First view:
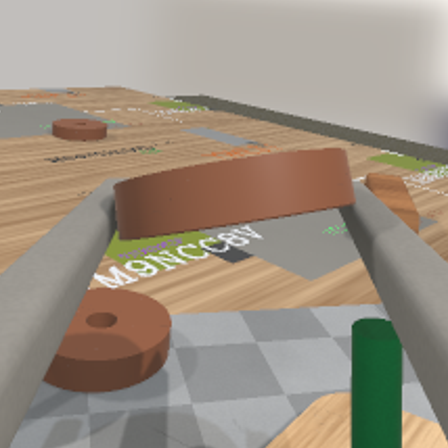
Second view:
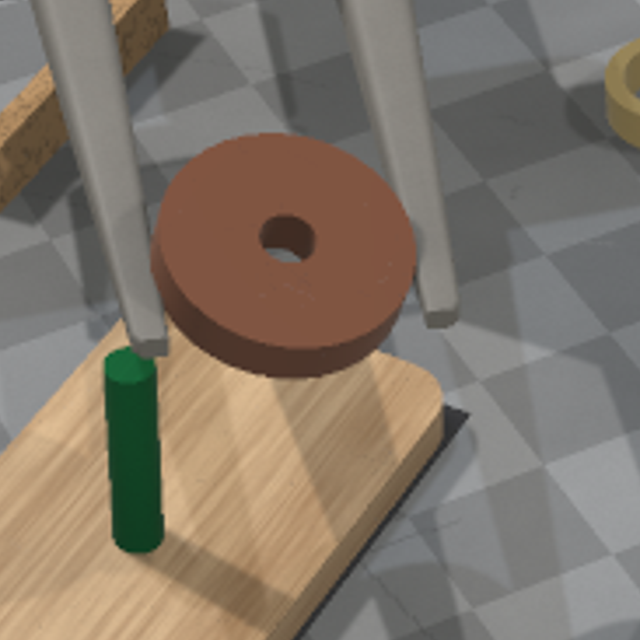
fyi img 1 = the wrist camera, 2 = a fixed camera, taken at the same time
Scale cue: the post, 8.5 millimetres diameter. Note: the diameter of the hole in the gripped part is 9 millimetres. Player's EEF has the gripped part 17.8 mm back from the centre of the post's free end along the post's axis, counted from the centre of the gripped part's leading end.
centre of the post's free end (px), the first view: x=377, y=328
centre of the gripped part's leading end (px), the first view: x=238, y=222
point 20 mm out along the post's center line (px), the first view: x=379, y=212
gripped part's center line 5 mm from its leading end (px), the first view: x=234, y=192
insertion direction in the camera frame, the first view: [-0.01, 1.00, 0.02]
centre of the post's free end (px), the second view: x=129, y=364
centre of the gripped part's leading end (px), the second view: x=277, y=271
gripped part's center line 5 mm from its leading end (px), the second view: x=283, y=253
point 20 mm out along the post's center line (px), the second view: x=124, y=270
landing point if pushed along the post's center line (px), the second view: x=279, y=355
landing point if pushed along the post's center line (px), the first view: x=237, y=324
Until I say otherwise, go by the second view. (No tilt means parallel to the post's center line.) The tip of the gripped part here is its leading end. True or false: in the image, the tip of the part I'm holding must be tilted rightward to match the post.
True
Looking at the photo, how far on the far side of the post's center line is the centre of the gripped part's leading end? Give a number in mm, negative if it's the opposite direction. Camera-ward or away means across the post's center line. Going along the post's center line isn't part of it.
0.9
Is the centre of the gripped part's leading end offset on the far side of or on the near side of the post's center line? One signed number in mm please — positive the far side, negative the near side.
0.9
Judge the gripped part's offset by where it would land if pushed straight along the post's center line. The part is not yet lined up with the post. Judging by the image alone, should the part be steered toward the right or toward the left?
Toward the left
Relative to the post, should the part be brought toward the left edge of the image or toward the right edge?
It should be brought toward the left edge.
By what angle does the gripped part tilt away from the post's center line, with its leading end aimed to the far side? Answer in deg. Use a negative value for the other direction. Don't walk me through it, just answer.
14
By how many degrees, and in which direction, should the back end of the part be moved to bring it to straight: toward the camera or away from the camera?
14°, away from the camera
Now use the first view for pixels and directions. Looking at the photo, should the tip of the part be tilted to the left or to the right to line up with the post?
To the left.
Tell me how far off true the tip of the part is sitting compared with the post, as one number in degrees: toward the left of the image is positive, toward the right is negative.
-11°
